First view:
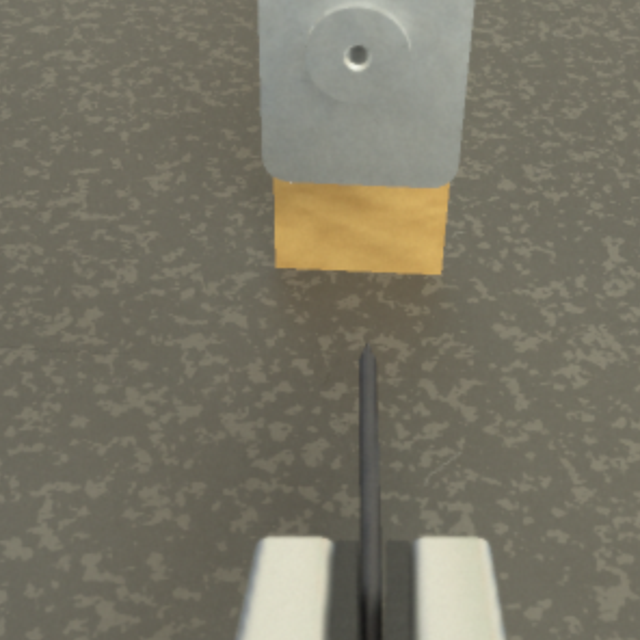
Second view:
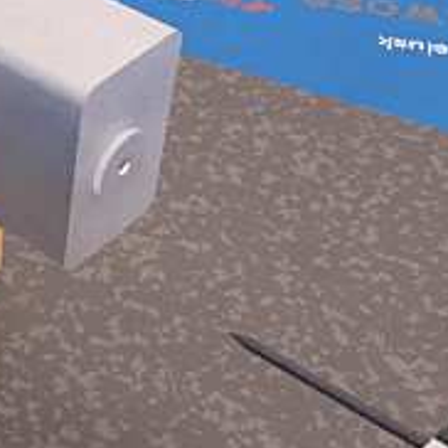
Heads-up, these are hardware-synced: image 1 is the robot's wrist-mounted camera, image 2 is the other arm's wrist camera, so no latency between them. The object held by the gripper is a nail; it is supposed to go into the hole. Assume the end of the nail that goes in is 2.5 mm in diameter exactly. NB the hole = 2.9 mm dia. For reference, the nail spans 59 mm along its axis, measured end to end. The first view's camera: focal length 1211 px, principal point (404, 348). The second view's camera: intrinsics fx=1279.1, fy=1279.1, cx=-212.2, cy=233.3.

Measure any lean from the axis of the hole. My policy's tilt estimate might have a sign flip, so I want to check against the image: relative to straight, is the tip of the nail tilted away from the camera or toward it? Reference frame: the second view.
The tip is tilted toward the camera.

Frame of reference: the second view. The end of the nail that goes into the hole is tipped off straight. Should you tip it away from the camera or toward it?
away

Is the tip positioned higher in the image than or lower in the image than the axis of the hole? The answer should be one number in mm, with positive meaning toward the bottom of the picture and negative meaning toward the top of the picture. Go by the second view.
18

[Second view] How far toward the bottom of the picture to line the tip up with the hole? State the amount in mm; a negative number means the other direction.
-18

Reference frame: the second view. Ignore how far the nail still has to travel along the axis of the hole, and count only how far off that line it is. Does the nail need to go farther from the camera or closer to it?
Closer to the camera, by 23 mm.

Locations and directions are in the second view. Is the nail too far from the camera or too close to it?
Too far from the camera, by 23 mm.

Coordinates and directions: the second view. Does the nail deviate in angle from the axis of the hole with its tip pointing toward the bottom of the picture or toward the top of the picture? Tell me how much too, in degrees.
1° down

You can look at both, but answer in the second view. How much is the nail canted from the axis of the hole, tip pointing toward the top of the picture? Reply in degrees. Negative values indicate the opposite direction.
-1
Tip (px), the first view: (367, 343)
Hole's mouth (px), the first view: (357, 57)
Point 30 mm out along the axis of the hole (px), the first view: (350, 175)
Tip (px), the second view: (229, 332)
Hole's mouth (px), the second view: (124, 166)
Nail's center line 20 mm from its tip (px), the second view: (323, 386)
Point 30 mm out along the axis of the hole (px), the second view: (260, 241)
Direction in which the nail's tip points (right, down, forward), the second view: [-0.69, -0.47, 0.55]
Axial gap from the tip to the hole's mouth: 27 mm
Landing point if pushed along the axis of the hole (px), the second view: (117, 263)
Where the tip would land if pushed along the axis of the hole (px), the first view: (371, 228)

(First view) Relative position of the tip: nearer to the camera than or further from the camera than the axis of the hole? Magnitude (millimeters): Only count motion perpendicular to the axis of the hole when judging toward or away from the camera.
29 mm further

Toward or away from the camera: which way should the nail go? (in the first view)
Toward the camera

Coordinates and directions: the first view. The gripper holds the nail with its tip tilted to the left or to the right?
The tip is tilted to the left.

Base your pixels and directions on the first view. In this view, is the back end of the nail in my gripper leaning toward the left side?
No
